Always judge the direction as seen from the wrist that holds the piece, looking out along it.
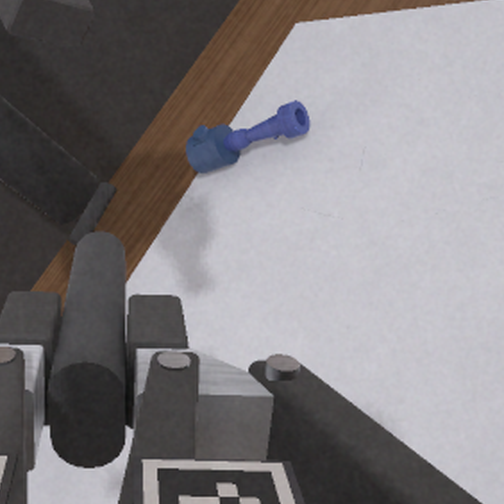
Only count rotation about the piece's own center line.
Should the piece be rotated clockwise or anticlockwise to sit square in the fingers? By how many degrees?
3° clockwise
